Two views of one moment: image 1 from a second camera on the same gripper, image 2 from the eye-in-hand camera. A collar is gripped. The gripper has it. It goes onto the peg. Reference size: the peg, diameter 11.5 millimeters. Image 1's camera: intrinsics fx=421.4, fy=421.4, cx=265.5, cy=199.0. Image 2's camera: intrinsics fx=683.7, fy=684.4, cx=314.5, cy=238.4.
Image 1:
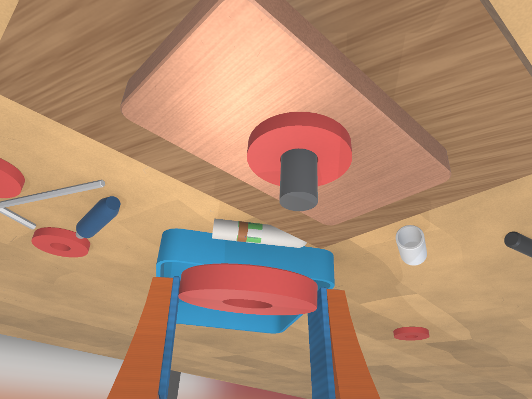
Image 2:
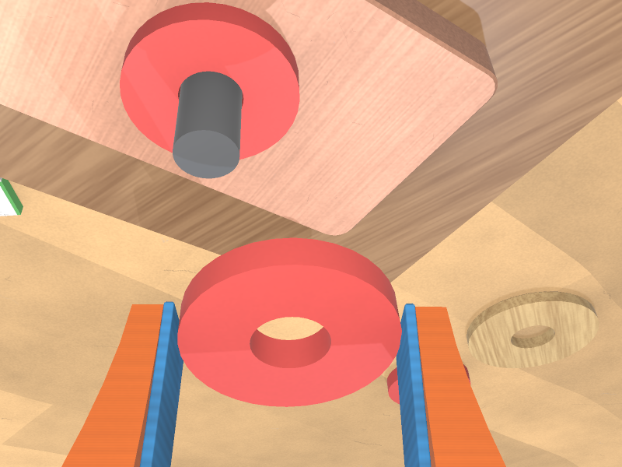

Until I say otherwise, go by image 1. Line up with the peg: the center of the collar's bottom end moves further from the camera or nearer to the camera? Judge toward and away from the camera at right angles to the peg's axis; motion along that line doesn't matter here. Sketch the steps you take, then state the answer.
Image 1: leading end at (249, 281), peg at (298, 201)
Image 2: leading end at (289, 315), peg at (206, 155)
Let g be the gap along the axis, d the offset away from image 1's camera, and s the offset to the right in image 1
s ≈ -12.3 mm
In image 1 it looks 19.6 mm out along the axis: 0.86 g + 0.51 d + 0.03 s = 19.6
In image 2 it looks 23.2 mm out along the axis: 0.69 g - 0.68 d + 0.24 s = 23.2
Solving: g = 28.7 mm, d = -9.3 mm
Final answer: Further

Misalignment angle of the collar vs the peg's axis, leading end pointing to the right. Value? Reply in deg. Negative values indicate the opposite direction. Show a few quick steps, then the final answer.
Leading end at (249, 281)
10 mm back along its center line: (245, 323)
If it were straight, that would be at (246, 322)
The difference has a component of 1.3 px to the left
At about 4.25 px/mm, that's 1.3 / 4.25 = 0.3 mm
Its back end leans asin(0.3 / 10) = 2° that way, so its leading end points to the right
Final answer: 2

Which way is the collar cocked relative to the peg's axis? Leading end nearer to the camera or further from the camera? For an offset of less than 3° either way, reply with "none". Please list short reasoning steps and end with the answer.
Leading end at (249, 281)
10 mm back along its center line: (245, 323)
If it were straight, that would be at (246, 322)
The difference has a component of 1.5 px further from the camera
At about 1.14 px/mm, that's 1.5 / 1.14 = 1.3 mm
Its back end leans asin(1.3 / 10) = 7° that way, so its leading end points nearer to the camera
Final answer: Nearer
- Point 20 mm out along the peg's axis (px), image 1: (297, 264)
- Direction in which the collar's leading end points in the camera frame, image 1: [0.08, -0.92, 0.39]
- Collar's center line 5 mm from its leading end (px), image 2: (290, 340)
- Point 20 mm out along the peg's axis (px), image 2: (198, 245)
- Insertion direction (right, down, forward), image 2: [-0.04, -0.77, 0.63]
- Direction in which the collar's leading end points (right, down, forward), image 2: [-0.05, -0.68, 0.73]
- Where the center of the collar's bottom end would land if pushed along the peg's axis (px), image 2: (286, 181)
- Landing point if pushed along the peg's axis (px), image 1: (256, 183)

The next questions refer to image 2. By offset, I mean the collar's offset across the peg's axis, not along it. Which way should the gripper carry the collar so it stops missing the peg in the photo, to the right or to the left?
It should carry it to the left.

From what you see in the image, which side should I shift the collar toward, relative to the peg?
The left
